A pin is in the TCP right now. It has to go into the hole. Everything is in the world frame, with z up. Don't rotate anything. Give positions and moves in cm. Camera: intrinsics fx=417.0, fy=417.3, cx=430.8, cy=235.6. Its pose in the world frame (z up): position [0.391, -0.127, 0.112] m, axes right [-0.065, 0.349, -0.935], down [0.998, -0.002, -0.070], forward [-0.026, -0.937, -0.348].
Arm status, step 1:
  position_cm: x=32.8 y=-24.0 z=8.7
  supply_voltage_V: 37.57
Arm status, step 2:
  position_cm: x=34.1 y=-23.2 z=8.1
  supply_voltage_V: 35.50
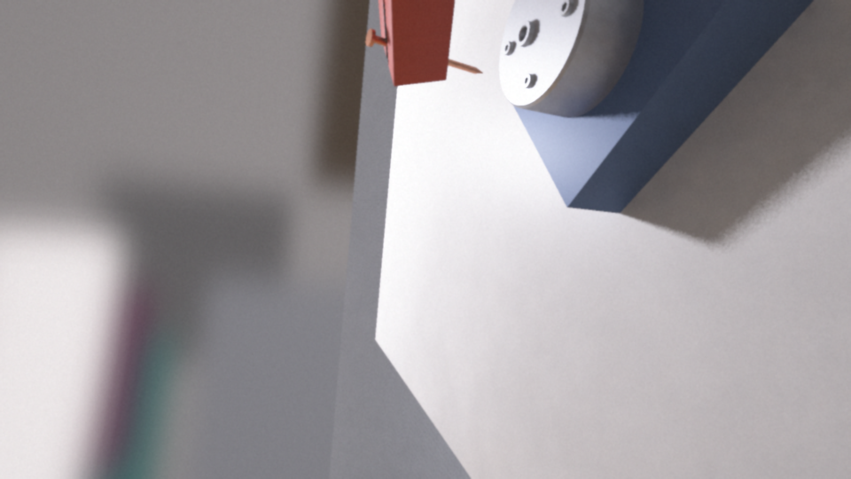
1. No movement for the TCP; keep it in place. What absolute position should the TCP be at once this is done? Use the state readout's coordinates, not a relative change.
x=34.1 y=-23.2 z=8.1
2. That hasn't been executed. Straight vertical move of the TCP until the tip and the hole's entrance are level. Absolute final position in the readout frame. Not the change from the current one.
x=34.1 y=-23.2 z=6.5
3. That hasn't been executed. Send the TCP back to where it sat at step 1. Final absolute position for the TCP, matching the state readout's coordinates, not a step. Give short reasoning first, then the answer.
Now at x=34.1 y=-23.2 z=8.1
Move by x=-1.3 y=-0.8 z=0.6
x: 34.1 - 1.3 = 32.8
y: -23.2 - 0.8 = -24.0
z: 8.1 + 0.6 = 8.7
Answer: x=32.8 y=-24.0 z=8.7
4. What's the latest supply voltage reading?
35.50 V
